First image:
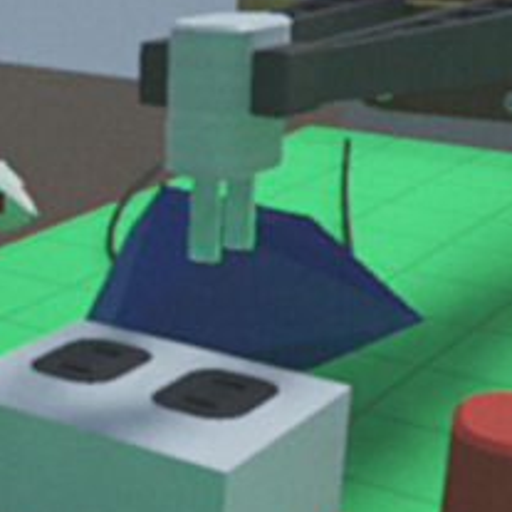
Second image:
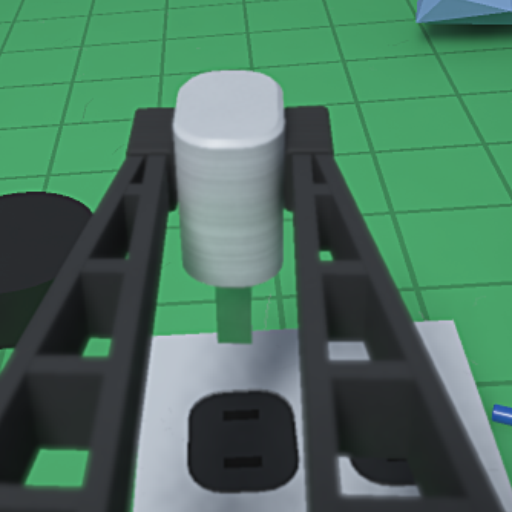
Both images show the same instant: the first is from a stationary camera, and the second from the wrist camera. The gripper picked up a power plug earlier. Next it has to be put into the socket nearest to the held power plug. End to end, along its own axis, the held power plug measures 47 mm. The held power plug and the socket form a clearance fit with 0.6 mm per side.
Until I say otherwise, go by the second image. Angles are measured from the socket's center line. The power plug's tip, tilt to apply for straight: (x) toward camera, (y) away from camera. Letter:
x
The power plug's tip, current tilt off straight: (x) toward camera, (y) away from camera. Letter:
y
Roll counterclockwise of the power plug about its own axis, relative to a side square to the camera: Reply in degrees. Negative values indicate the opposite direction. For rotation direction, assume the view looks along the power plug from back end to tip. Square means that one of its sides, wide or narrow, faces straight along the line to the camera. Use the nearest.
-2.4
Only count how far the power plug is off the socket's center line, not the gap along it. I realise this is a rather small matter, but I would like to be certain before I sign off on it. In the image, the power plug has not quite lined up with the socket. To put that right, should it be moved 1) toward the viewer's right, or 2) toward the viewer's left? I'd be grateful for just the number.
2
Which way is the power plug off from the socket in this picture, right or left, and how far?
Right, 0.7 mm
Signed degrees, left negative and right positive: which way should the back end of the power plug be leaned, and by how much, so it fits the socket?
-2.4°
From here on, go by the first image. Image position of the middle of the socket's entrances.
[215, 393]
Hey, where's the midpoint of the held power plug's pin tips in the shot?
[220, 254]
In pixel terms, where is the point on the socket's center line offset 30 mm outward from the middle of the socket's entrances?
[224, 257]
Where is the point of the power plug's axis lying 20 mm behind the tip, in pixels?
[225, 156]
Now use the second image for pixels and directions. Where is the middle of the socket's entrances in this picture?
[242, 438]
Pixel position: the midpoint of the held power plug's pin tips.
[235, 318]
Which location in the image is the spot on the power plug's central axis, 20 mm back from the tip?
[233, 233]
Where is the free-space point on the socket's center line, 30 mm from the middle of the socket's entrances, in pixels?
[232, 322]
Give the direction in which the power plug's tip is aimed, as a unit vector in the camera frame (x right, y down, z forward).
[0.06, 0.87, 0.50]
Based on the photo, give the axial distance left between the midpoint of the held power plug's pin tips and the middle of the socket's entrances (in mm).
30.7
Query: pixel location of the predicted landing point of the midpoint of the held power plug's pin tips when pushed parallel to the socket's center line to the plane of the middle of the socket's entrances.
[245, 437]
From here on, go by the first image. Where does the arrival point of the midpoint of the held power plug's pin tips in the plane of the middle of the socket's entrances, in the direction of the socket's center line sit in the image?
[212, 392]
